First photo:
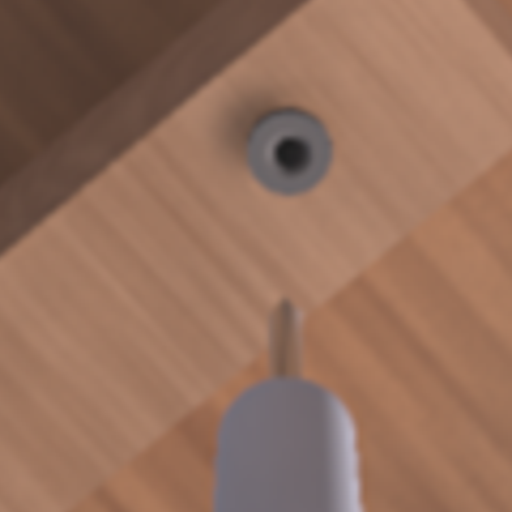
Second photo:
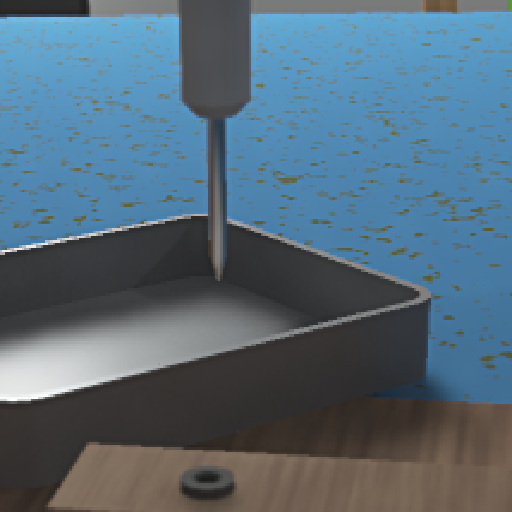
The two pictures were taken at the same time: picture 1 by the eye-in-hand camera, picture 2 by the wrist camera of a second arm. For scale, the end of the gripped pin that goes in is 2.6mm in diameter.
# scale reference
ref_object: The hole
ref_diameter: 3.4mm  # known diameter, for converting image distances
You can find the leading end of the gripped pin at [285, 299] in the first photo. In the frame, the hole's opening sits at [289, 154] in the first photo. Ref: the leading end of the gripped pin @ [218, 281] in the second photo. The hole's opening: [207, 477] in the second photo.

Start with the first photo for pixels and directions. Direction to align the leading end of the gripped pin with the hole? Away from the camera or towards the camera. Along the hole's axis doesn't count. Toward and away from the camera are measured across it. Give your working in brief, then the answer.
The first photo: tip at [285, 299], hole at [289, 154]
The second photo: tip at [218, 281], hole at [207, 477]
Let g be the gap along the axis, d the offset away from the first photo's camera, and s the offset to the right in the first photo
s ≈ -0.5 mm
In the first photo it looks 11.6 mm out along the axis: 0.32 g + 0.95 d = 11.6
In the second photo it looks 27.6 mm out along the axis: 0.91 g + 0.26 d + 0.32 s = 27.6
Solving: g = 29.9 mm, d = 2.1 mm
=> Towards
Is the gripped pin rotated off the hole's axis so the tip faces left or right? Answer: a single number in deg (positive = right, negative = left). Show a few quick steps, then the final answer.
Tip at [285, 299]
30 mm back along its center line: [286, 476]
If it were straight, that would be at [286, 476]
The difference has a component of 0.0 px right
At about 14.97 px/mm, that's 0.0 / 14.97 = 0.0 mm
Its tail end leans asin(0.0 / 30) = 0° that way
=> 0
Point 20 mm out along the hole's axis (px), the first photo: [290, 229]
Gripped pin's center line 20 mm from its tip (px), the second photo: [216, 137]
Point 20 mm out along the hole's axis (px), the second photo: [205, 350]
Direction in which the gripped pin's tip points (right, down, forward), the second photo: [0.03, 0.89, 0.45]
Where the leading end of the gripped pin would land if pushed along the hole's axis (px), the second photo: [220, 474]
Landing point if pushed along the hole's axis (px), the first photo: [284, 176]
